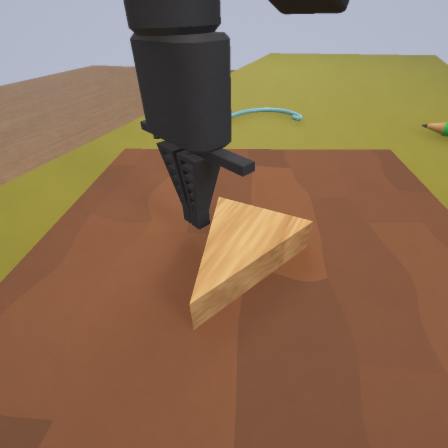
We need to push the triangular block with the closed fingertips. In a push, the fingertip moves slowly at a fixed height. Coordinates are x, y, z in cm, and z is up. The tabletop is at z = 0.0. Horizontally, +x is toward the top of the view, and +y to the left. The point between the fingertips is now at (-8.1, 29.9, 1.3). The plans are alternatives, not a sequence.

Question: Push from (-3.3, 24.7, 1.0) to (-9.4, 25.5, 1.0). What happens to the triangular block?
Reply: It slides, and turns clockwise by about 15° (seen from above).

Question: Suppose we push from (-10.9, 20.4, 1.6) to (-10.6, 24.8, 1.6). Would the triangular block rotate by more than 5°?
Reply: Yes

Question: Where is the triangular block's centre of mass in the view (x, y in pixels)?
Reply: (243, 245)

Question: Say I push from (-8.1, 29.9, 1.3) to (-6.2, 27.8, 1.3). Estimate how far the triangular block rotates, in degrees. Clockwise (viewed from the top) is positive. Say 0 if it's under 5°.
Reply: 17

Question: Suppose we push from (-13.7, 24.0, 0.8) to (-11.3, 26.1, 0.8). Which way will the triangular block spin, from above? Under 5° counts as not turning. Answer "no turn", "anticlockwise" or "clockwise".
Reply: no turn

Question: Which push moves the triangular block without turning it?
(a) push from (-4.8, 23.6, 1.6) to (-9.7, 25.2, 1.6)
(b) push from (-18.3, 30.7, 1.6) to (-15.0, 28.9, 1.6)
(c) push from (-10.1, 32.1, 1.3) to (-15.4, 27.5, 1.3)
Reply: (b)
